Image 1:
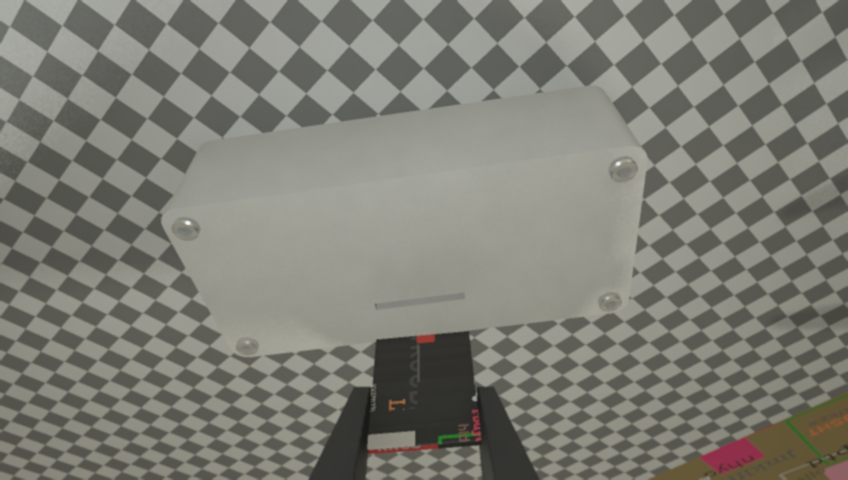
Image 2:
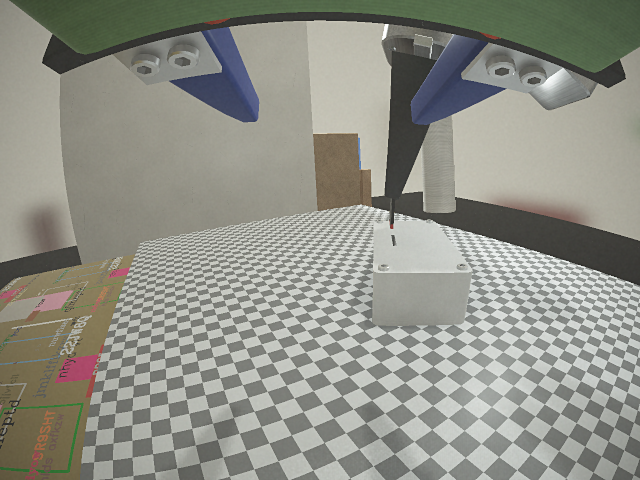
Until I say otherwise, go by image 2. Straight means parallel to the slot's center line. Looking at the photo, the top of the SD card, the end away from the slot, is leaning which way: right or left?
right

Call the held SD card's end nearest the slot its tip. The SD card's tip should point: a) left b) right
b

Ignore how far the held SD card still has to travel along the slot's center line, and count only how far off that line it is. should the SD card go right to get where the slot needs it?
yes
